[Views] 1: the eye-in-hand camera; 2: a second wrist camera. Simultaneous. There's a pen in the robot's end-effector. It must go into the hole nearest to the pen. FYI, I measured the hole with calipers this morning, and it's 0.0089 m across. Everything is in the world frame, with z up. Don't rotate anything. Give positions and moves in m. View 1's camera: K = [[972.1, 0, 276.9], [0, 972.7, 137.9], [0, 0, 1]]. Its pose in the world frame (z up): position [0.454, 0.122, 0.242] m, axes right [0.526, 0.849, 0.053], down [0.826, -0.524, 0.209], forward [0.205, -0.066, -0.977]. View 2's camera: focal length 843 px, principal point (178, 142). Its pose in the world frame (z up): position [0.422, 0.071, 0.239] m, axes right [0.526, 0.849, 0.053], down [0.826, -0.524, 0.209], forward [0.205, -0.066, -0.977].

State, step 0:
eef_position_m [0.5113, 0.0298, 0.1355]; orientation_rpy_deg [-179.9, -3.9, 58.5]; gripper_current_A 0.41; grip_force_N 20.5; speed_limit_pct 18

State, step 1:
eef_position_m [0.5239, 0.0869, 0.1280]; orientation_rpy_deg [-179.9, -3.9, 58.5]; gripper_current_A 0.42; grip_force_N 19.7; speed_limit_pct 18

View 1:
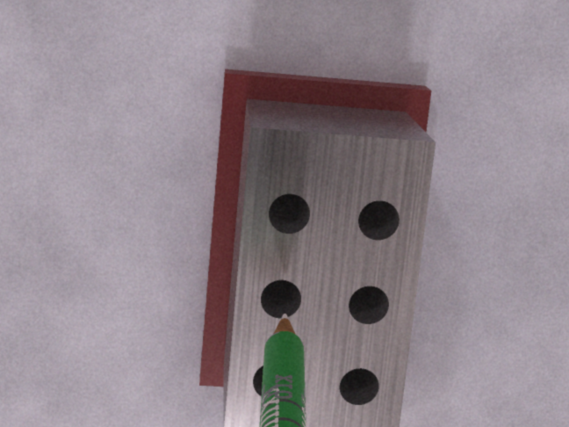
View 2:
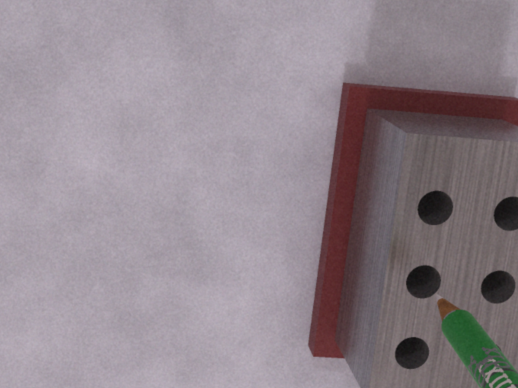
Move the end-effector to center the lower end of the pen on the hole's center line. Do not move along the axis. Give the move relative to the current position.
[-0.0003, -0.0002, 0.0000]

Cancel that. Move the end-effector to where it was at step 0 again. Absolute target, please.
[0.5113, 0.0298, 0.1355]
